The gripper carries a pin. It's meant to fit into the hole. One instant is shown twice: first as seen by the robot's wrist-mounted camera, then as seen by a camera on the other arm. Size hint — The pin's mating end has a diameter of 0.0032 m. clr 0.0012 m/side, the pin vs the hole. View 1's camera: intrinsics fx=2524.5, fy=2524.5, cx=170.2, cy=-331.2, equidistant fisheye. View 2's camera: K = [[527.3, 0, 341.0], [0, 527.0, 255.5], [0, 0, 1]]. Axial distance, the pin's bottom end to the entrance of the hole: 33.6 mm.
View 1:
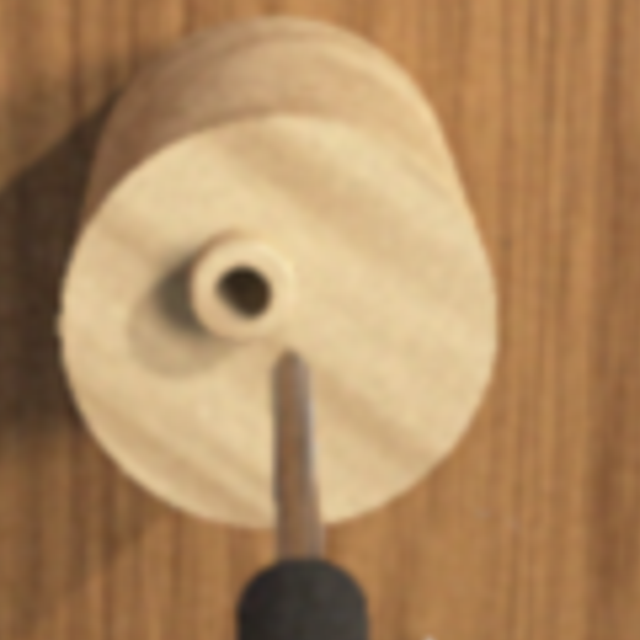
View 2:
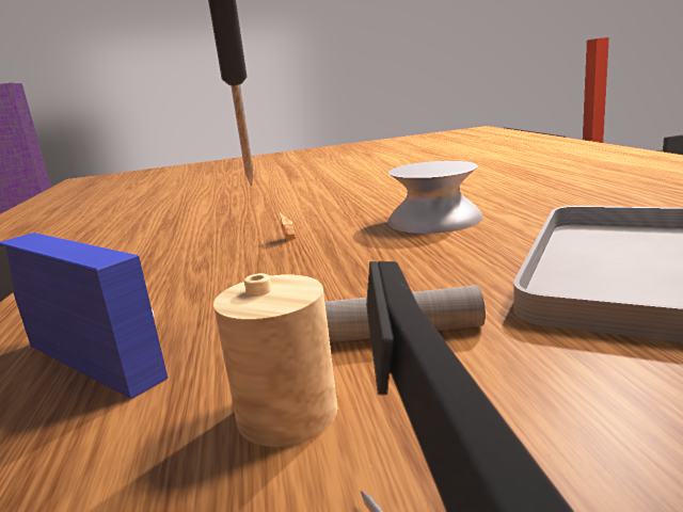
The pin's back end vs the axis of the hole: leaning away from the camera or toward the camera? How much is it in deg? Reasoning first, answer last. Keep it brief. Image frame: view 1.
Tip at (289, 346)
30 mm back along its center line: (298, 549)
If it were straight, that would be at (299, 485)
The difference has a component of 66.2 px away from the camera
At about 13.96 px/mm, that's 66.2 / 13.96 = 4.7 mm
Its back end leans asin(4.7 / 30) = 9° that way, so its tip points toward the camera
Answer: away, 9 deg

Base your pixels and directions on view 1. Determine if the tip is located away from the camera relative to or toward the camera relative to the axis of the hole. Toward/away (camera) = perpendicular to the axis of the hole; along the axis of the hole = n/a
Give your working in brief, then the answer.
View 1: tip at (289, 346), hole at (242, 294)
View 2: tip at (251, 185), hole at (256, 277)
Let g be the gap along the axis, d the offset away from view 1's camera, and s the offset to the right in view 1
s ≈ 3.7 mm
In view 1 it looks 4.1 mm out along the axis: 0.29 g + 0.96 d - 0.03 s = 4.1
In view 2 it looks 33.5 mm out along the axis: 0.94 g - 0.34 d + 0.01 s = 33.5
Solving: g = 33.5 mm, d = -5.7 mm
Answer: toward
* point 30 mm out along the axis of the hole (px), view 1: (244, 402)
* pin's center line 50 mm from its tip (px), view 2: (228, 38)
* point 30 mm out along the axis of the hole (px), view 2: (243, 199)
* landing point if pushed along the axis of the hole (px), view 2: (265, 271)
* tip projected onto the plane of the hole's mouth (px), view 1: (281, 232)

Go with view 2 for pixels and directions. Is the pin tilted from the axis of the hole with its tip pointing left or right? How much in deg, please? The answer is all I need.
0 deg

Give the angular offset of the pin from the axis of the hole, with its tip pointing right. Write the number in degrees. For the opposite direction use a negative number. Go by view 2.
0
